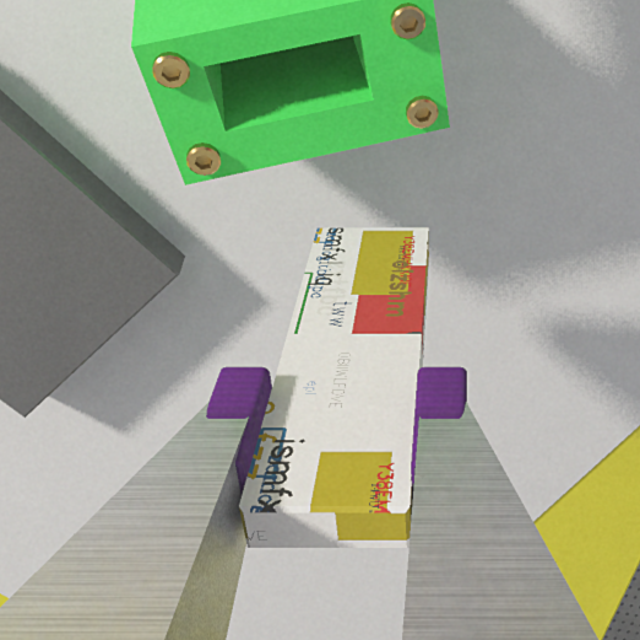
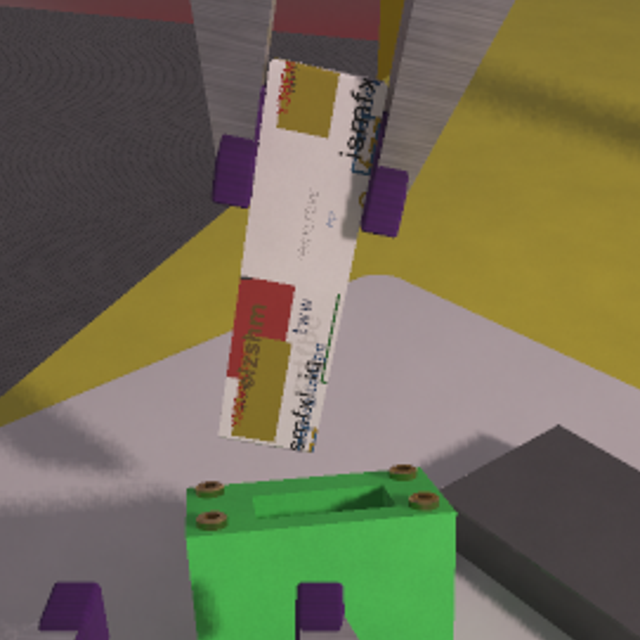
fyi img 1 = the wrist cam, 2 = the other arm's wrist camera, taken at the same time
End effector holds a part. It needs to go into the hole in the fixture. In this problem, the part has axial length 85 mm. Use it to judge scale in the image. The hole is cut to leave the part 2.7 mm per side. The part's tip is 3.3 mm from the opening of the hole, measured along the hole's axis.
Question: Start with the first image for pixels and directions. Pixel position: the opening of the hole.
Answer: (291, 83)
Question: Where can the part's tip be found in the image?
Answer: (374, 243)
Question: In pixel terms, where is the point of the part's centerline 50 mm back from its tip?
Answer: (351, 381)
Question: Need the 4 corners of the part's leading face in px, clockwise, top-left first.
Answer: (320, 229), (425, 229), (426, 258), (323, 258)
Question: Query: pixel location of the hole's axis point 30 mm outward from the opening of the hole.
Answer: (307, 166)
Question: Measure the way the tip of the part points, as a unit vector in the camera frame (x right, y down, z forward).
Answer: [0.00, -0.57, 0.82]
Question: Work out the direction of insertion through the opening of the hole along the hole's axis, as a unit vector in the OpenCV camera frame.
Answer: [-0.23, -0.67, 0.71]
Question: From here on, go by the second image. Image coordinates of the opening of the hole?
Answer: (322, 501)
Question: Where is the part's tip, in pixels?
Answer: (266, 439)
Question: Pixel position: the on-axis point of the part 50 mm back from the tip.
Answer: (300, 242)
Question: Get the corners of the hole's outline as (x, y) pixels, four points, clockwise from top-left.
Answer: (252, 496), (382, 484), (396, 506), (256, 519)
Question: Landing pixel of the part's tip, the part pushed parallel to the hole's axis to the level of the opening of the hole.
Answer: (267, 451)
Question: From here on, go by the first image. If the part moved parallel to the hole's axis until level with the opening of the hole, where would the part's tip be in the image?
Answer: (371, 235)
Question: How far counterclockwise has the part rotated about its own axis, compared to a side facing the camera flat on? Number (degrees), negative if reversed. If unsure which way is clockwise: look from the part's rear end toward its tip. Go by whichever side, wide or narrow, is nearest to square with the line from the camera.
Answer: 11
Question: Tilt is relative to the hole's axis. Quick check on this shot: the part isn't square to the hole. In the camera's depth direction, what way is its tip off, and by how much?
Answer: Away from the camera, 10°
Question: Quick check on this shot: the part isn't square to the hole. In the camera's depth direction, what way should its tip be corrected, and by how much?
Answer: Toward the camera, 10°
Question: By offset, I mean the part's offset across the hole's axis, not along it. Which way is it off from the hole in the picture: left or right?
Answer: Right
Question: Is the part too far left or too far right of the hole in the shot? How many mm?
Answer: Right, 9.2 mm
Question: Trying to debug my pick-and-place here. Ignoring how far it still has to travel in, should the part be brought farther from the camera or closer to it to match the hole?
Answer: Closer
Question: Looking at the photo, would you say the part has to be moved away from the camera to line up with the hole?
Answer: No
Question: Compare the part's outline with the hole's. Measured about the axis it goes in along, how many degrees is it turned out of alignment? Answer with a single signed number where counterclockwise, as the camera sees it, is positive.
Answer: -7 degrees
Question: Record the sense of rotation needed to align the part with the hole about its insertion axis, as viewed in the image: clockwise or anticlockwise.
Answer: anticlockwise
